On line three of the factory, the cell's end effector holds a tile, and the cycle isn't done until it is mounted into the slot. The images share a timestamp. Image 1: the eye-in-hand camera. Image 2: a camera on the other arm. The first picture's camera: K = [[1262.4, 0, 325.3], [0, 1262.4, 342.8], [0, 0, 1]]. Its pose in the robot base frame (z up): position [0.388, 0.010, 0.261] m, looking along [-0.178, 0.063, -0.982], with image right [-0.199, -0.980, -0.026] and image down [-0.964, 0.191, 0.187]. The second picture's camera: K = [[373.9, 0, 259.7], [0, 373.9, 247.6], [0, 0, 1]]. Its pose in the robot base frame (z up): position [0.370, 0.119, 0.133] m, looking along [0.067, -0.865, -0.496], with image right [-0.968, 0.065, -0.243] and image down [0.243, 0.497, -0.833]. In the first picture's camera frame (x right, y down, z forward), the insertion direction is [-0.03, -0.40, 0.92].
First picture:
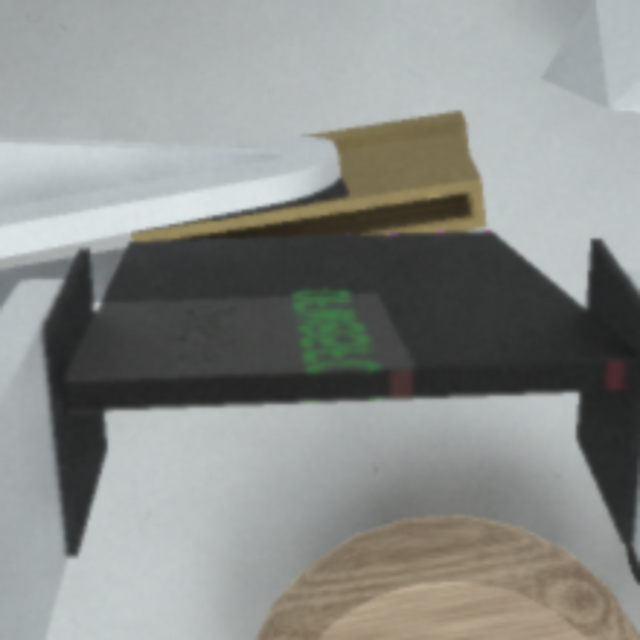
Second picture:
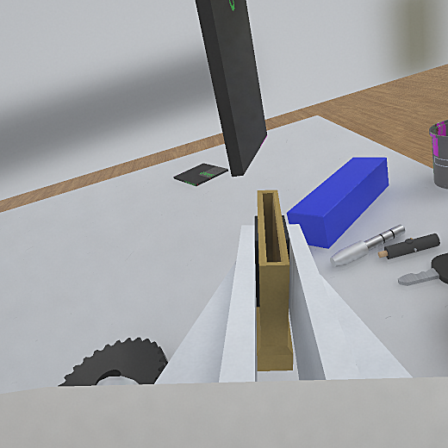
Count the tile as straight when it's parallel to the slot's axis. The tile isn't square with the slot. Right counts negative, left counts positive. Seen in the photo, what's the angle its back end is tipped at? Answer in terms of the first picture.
-2.8°

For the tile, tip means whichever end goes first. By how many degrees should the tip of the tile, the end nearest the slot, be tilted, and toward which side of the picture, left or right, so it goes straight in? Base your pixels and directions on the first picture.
2.8° to the right

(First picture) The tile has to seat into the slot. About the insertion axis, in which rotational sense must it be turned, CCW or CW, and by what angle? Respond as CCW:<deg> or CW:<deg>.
CCW:8.2

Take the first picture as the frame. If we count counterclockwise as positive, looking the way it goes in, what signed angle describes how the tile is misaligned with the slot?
-8.2°

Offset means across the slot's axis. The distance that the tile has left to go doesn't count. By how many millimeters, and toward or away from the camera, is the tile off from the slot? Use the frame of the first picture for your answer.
4.5 mm toward the camera.

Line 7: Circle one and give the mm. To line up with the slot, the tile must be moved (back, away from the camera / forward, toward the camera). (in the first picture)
Back, away from the camera, 4.5 mm

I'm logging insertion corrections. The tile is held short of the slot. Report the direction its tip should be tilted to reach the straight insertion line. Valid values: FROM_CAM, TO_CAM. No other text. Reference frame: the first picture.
TO_CAM

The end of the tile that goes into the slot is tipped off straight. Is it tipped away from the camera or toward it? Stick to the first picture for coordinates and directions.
away
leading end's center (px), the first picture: (312, 246)
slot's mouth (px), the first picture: (309, 230)
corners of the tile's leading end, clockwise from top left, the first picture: (129, 241), (491, 230), (490, 251), (130, 263)
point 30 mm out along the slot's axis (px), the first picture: (313, 311)
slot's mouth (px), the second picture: (270, 220)
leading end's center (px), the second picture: (253, 152)
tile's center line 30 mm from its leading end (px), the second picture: (230, 24)
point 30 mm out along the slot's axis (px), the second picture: (269, 112)
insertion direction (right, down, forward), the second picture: [0.02, 0.87, 0.49]
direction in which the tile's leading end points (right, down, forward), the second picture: [0.17, 0.89, 0.43]
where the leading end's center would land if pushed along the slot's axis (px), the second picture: (254, 219)
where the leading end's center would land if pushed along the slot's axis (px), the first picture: (309, 199)

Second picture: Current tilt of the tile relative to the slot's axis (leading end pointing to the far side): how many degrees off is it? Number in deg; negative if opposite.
-3.7

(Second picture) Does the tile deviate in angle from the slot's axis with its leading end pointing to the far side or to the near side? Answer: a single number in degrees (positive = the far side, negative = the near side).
-3.7
